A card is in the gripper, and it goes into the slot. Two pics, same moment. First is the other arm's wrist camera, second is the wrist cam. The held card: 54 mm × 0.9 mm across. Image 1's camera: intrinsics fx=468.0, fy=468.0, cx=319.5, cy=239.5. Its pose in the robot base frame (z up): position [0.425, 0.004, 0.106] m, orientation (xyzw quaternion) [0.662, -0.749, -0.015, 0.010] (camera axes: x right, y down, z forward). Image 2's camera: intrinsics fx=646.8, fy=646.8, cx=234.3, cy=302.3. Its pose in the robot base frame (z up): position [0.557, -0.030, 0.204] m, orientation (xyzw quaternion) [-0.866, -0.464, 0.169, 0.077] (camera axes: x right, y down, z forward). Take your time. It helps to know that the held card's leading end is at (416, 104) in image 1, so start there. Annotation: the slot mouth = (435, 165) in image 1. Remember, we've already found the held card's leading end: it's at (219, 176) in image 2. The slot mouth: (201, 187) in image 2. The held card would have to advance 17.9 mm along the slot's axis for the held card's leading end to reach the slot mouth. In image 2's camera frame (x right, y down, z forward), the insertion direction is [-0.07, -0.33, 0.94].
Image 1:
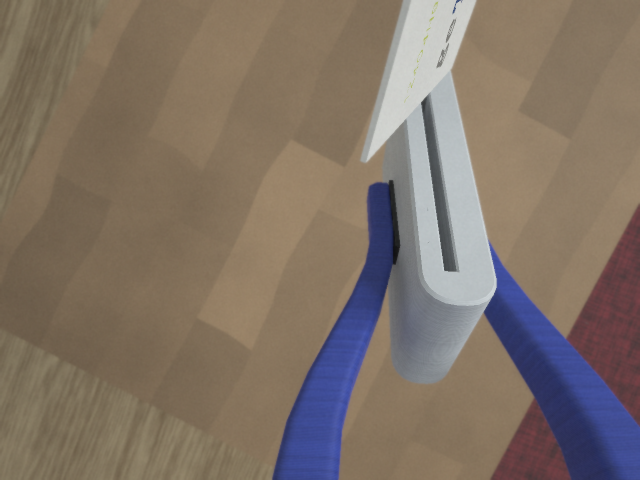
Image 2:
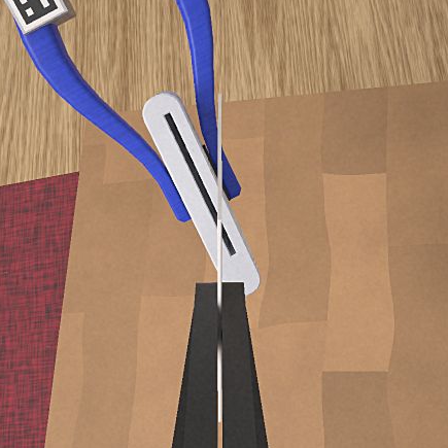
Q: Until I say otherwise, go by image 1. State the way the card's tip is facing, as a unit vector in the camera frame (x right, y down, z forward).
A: [-0.18, 0.75, 0.64]
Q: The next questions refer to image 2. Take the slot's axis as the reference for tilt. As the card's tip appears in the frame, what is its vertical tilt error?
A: Tip tilted up
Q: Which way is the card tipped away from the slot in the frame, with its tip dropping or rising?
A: rising
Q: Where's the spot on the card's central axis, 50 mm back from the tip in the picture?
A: (219, 251)
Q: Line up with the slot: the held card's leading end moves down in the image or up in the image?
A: Down
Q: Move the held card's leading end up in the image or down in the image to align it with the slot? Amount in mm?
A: Down, 6.3 mm
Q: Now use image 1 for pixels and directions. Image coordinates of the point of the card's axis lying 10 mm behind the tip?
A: (434, 50)
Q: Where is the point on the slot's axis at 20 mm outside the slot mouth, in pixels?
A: (458, 85)
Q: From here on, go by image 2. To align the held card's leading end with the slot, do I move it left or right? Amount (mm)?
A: Left, 5.6 mm
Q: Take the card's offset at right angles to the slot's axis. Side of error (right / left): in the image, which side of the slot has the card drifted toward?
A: Right
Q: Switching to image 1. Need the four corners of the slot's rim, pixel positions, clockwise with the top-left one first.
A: (419, 91), (428, 92), (457, 269), (444, 269)
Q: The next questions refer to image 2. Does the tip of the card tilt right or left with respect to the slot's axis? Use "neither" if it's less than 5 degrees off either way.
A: neither
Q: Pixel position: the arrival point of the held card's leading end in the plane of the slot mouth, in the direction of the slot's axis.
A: (217, 169)
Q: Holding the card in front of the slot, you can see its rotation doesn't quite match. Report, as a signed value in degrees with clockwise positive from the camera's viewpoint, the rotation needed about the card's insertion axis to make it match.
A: -24 degrees
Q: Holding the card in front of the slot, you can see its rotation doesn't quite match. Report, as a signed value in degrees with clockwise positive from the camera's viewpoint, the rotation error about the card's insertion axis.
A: +24 degrees
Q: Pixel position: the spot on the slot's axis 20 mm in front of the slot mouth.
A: (203, 197)
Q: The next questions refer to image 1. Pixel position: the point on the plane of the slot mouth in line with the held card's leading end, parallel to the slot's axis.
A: (401, 175)
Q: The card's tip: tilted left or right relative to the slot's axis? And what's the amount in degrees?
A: Left, 5 degrees
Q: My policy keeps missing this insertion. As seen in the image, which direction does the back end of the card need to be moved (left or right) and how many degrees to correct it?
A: Left, 5 degrees
